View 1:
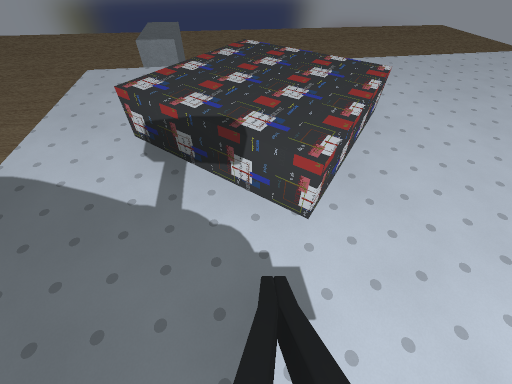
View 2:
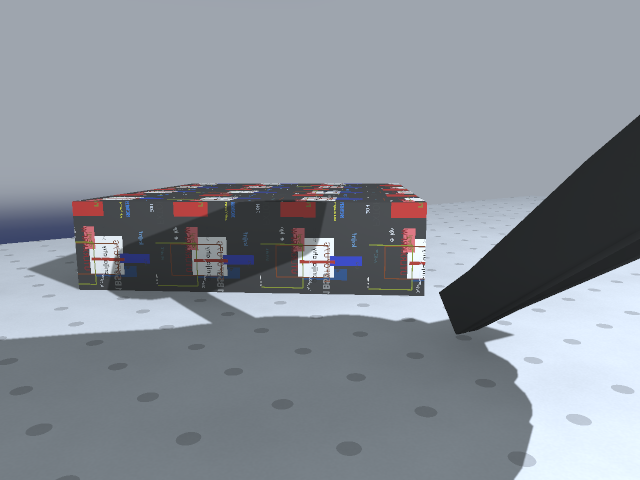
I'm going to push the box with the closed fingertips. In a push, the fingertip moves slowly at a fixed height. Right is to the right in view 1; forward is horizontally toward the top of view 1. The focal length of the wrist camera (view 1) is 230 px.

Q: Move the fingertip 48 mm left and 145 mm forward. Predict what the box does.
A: It slides, and turns clockwise by about 20° (seen from above).
